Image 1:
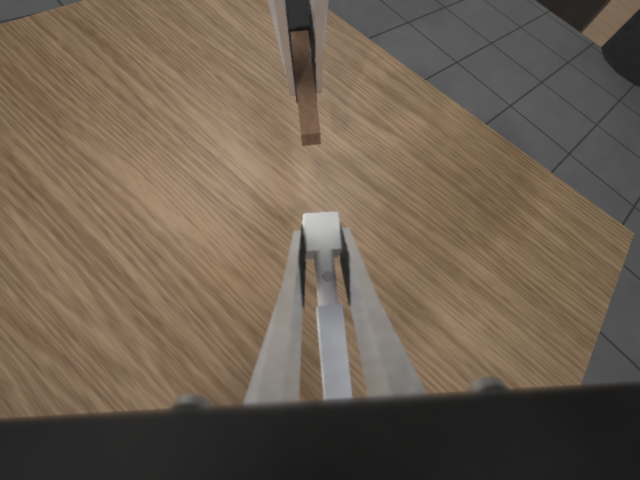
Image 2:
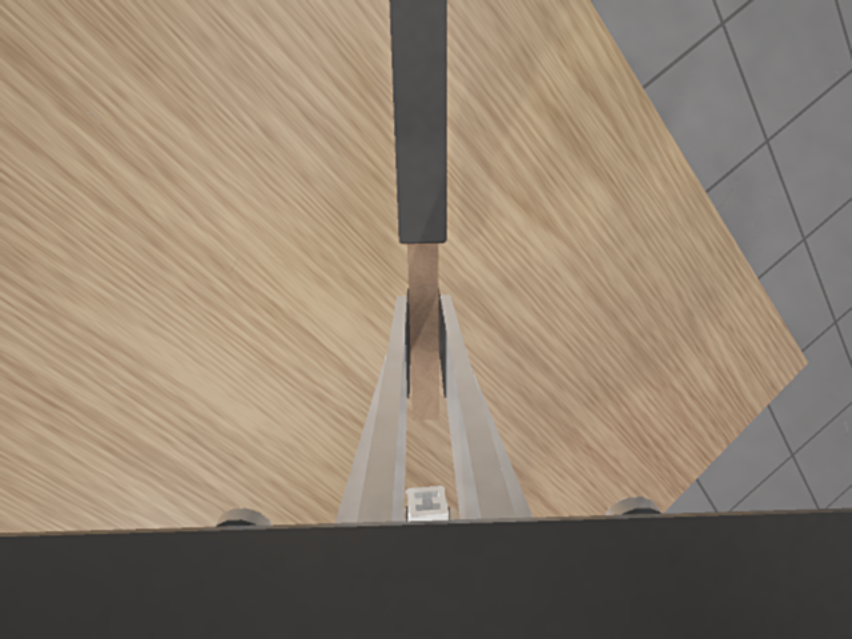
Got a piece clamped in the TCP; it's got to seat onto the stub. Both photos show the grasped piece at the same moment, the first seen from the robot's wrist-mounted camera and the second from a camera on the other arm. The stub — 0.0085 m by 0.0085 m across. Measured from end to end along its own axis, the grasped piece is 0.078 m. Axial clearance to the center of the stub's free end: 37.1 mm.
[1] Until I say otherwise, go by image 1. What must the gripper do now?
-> Twist the piece 4° counterclockwise, as seen from its tail end. Then slide it straight on.

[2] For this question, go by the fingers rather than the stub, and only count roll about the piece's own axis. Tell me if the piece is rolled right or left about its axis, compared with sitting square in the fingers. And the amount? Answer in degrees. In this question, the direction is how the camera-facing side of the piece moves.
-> Right, 4°

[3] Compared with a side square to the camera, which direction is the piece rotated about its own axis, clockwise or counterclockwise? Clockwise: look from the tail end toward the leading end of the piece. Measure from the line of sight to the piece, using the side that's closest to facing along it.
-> Clockwise
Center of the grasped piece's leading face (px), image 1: (319, 218)
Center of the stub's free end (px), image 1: (311, 139)
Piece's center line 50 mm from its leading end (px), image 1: (332, 347)
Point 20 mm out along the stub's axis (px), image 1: (315, 180)
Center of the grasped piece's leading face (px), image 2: (427, 500)
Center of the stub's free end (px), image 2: (425, 412)
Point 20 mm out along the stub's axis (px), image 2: (426, 461)
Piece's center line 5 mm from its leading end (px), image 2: (427, 511)
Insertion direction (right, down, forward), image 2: [-0.02, -0.93, -0.37]
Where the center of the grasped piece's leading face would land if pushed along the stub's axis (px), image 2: (425, 413)
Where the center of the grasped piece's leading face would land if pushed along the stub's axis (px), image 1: (310, 139)
